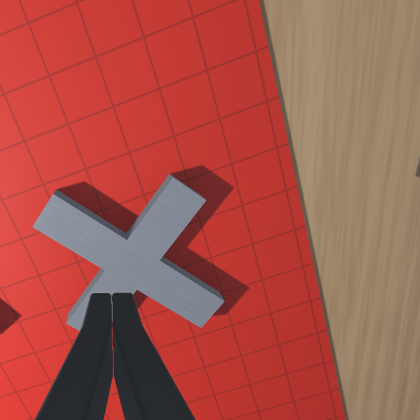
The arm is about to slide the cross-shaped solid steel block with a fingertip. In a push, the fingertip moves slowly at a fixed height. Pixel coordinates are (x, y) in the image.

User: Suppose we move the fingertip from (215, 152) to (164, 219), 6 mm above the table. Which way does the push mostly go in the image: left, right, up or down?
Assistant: down

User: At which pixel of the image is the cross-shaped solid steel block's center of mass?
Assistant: (131, 261)

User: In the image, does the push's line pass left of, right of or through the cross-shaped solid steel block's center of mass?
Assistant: Through it

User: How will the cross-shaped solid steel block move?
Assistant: It slides along with almost no turn.
